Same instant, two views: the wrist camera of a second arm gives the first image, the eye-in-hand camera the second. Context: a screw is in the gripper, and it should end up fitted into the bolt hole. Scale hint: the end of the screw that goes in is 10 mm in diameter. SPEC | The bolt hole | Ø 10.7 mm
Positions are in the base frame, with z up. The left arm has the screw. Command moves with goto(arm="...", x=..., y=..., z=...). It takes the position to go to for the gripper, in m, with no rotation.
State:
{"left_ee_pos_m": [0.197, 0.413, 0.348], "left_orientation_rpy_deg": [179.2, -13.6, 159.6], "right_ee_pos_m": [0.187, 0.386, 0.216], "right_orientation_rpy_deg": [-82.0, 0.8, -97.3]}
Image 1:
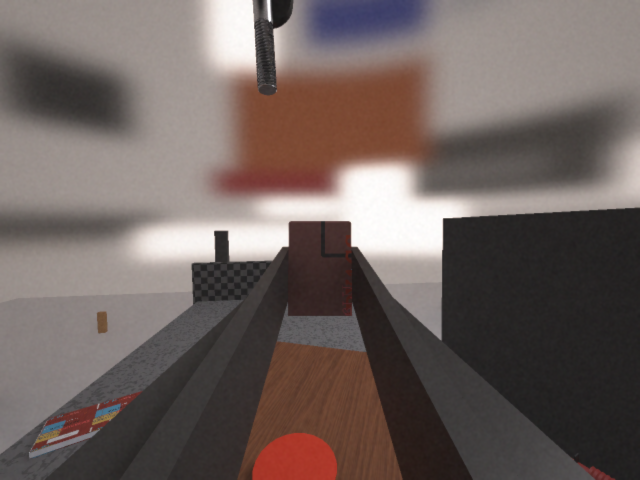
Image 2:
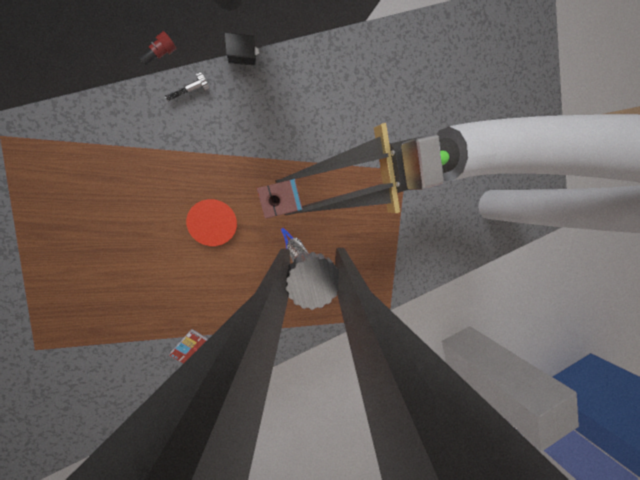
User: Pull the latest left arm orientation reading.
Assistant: [179.2, -13.6, 159.6]
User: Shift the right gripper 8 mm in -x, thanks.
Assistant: goto(arm="right", x=0.179, y=0.386, z=0.216)
